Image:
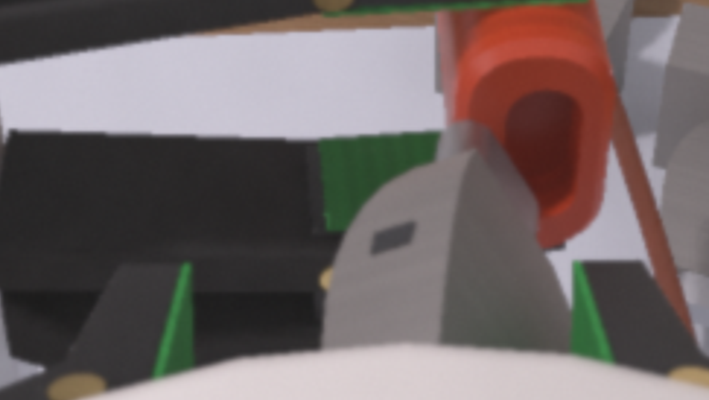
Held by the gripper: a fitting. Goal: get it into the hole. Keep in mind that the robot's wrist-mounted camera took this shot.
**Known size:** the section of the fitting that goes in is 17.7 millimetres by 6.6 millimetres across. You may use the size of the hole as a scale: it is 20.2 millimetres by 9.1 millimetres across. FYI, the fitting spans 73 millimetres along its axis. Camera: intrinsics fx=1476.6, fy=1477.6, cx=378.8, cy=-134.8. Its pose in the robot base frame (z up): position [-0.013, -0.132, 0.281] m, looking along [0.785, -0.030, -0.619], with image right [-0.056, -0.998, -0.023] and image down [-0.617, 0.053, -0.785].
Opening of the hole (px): (541, 156)
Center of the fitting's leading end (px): (489, 172)
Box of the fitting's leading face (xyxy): [443, 120, 535, 223]
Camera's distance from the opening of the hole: 17.8 cm
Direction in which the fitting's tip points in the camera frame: [0.14, -0.51, 0.85]
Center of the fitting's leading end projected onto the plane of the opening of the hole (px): (489, 166)
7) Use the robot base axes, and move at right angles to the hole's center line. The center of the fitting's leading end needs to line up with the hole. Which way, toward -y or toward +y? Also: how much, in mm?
-y, 6.2 mm
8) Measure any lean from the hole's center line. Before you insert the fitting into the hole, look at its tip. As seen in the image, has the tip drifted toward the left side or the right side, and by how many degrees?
The right side, 8.9 degrees
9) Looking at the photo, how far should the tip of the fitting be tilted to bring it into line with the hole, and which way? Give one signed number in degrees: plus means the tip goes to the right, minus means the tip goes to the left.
-8.9°
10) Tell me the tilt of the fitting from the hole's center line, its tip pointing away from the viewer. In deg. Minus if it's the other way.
+1.6
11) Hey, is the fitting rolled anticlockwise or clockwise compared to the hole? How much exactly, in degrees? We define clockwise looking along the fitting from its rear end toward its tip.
Anticlockwise, 29.7 degrees
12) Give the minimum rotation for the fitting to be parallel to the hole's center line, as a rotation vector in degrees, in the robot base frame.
[1, 0, 9]
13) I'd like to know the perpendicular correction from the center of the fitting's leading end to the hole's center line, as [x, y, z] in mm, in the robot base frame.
[-0.1, -6.2, 1.4]
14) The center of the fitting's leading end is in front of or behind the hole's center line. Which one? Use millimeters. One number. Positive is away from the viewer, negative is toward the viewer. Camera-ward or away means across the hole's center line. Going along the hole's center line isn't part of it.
+0.6
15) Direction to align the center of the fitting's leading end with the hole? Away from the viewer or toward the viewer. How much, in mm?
Toward, 0.6 mm
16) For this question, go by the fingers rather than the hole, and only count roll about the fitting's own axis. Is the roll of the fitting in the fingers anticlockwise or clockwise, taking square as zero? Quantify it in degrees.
Anticlockwise, 29.7 degrees
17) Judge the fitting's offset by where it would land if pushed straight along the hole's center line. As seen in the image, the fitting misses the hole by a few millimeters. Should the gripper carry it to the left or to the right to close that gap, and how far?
To the right, 6.3 mm
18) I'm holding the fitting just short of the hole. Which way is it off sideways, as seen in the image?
Left.
